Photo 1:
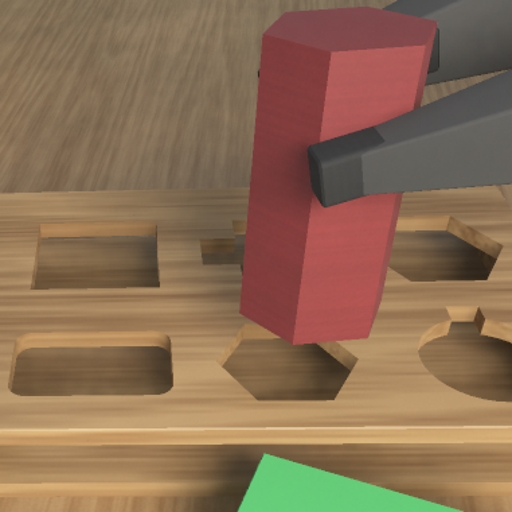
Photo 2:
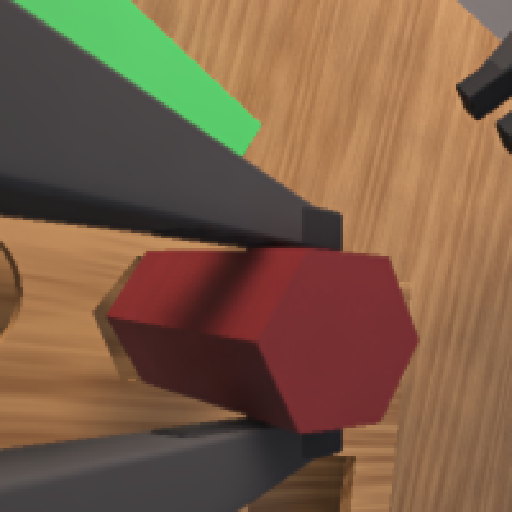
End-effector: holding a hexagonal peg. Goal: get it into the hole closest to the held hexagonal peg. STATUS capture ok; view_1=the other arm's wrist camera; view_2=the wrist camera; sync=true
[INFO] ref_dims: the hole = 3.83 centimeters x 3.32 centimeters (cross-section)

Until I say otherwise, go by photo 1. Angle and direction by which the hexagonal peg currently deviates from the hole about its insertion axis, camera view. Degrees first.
7° counterclockwise
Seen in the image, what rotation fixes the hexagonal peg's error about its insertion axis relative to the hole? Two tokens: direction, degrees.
clockwise 7
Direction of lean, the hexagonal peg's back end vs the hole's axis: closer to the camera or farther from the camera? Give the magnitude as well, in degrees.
farther, 4°
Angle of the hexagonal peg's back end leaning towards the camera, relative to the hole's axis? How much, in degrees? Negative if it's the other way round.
-4
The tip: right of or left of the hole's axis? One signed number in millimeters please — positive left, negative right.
-3.9
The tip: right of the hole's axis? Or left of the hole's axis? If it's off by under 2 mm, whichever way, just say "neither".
right
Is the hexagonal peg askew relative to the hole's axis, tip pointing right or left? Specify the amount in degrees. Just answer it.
right, 1°
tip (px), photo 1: (310, 307)
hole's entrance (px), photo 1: (286, 360)
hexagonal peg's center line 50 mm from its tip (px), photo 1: (338, 111)
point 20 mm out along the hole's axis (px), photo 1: (295, 298)
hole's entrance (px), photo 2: (164, 322)
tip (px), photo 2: (180, 317)
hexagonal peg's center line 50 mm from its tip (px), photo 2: (292, 333)
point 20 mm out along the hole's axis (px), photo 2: (198, 322)
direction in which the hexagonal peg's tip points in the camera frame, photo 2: [-0.68, -0.08, 0.73]
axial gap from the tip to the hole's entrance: 17.8 mm
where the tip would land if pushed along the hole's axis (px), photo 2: (150, 317)
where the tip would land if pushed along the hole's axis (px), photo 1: (301, 361)
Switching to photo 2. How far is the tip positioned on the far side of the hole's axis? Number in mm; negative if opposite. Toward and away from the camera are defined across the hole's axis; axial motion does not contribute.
-3.7
